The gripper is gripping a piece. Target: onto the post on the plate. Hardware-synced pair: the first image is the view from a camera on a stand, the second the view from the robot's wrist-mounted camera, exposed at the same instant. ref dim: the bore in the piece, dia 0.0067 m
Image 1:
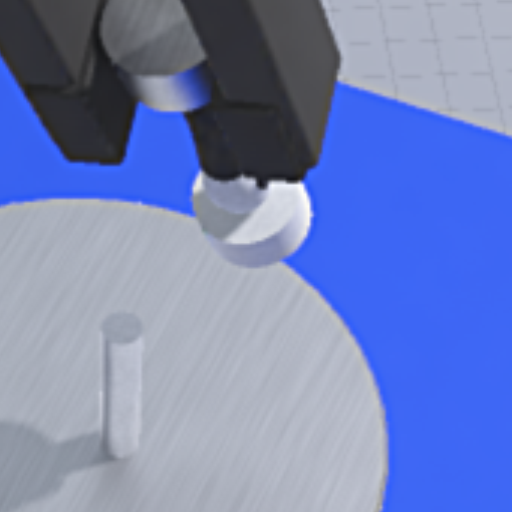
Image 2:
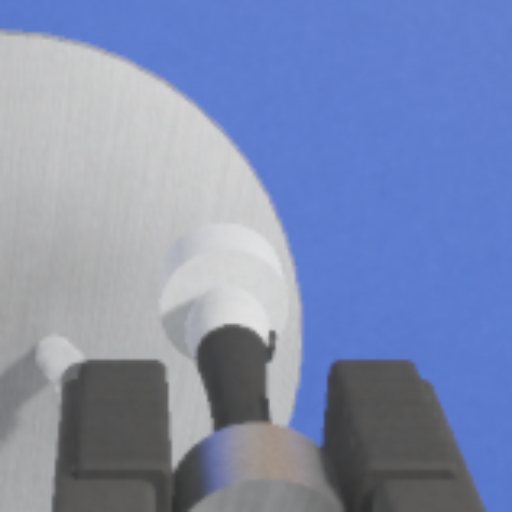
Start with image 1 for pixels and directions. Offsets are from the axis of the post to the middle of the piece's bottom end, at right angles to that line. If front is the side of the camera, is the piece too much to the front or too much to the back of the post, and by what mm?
Too much to the back, 11 mm.
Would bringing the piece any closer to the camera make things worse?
No
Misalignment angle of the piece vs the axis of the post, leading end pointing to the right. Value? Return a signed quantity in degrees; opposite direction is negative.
14
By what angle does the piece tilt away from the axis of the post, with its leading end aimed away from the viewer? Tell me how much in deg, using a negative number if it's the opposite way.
16
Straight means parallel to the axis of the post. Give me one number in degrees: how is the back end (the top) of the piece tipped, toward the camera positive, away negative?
+16°
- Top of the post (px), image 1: [122, 328]
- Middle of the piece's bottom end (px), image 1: [257, 219]
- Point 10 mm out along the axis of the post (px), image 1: [123, 285]
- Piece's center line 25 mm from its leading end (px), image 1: [221, 143]
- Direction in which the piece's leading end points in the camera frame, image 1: [0.31, 0.40, 0.86]
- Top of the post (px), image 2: [81, 384]
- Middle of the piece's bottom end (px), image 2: [219, 280]
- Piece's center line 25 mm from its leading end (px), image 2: [233, 371]
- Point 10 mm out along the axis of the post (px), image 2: [93, 396]
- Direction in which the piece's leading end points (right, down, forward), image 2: [0.00, -0.52, 0.85]
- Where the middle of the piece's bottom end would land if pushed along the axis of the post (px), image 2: [195, 271]
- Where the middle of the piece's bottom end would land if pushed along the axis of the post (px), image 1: [252, 277]
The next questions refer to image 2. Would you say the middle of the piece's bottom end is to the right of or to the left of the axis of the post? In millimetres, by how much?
Right, 16 mm
